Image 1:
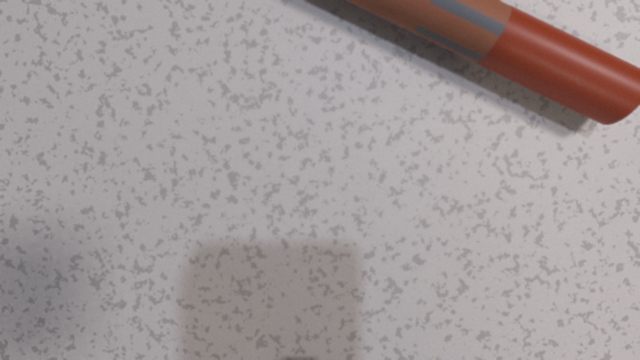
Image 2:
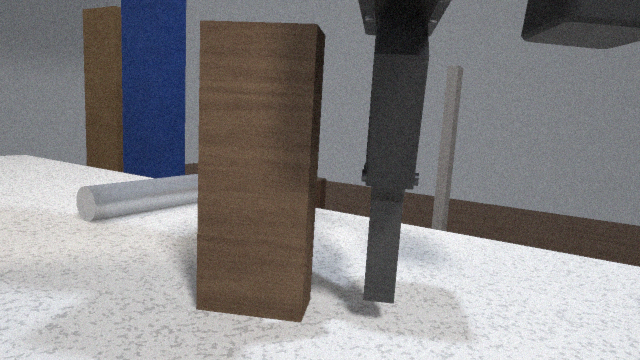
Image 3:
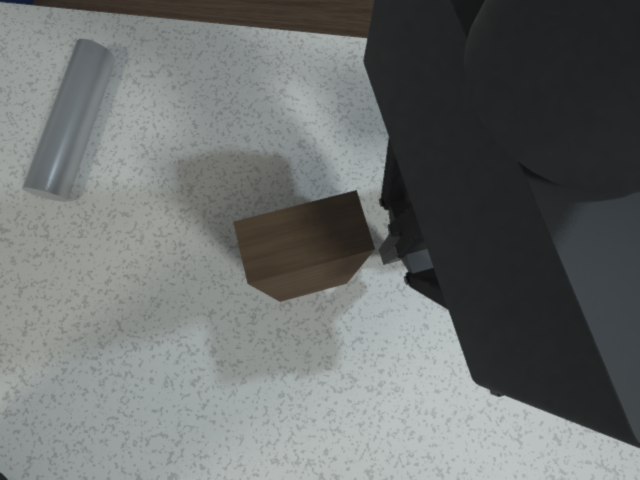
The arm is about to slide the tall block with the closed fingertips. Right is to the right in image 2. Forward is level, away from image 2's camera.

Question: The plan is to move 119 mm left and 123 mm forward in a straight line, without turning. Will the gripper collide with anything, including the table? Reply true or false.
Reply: true
